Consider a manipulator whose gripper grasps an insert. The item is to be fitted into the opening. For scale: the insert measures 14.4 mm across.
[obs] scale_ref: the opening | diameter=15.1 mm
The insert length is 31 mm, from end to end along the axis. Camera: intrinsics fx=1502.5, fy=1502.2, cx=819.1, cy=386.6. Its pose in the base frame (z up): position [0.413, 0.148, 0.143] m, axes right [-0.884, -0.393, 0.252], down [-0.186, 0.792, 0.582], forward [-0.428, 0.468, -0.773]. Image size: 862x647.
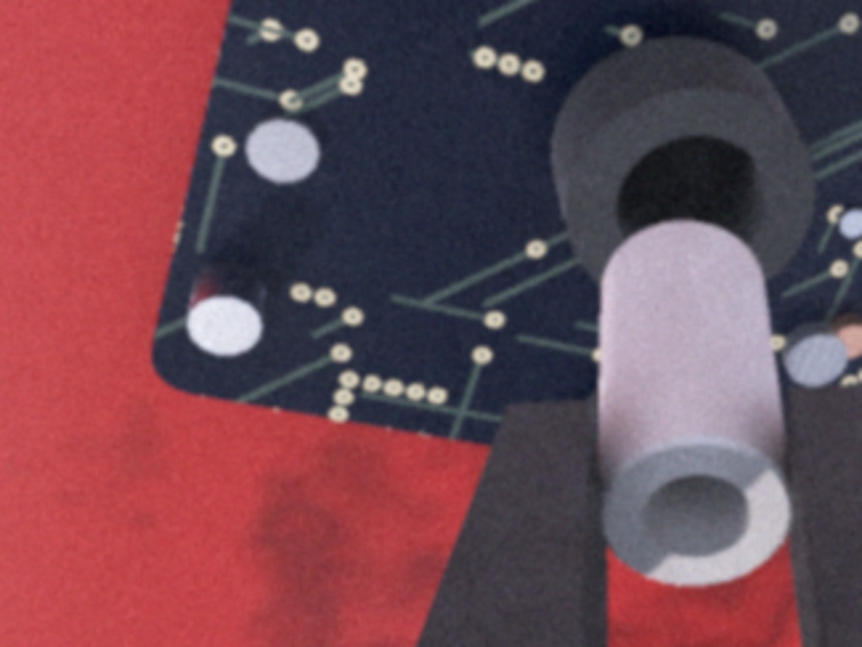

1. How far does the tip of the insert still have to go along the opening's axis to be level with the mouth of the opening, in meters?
0.0154 m

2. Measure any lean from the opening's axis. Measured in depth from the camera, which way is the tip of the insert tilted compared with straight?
Away from the camera

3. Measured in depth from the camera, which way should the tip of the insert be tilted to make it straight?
Toward the camera

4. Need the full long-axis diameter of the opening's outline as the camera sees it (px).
154 px

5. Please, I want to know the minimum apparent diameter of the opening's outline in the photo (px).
133 px

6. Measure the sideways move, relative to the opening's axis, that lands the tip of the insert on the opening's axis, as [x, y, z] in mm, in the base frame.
[-3.6, -1.2, 0.0]

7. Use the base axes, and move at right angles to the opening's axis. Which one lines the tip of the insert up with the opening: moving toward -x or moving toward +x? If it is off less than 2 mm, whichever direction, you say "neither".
-x

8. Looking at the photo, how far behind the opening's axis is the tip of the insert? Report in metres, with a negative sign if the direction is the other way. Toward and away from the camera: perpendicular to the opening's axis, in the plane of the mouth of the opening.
-0.0012

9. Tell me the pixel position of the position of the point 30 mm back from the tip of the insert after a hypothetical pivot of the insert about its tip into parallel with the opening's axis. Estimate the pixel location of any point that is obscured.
(757, 507)

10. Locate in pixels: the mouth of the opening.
(693, 205)

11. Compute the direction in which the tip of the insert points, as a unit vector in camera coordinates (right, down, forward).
[-0.10, -0.59, 0.80]

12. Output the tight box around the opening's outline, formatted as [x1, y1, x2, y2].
[616, 136, 768, 271]

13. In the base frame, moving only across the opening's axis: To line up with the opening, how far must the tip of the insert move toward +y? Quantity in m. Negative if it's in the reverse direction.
-0.0012

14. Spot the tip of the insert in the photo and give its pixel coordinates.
(683, 291)

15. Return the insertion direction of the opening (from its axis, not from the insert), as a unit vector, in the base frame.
[0.00, 0.00, -1.00]

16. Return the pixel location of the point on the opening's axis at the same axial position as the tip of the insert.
(725, 288)
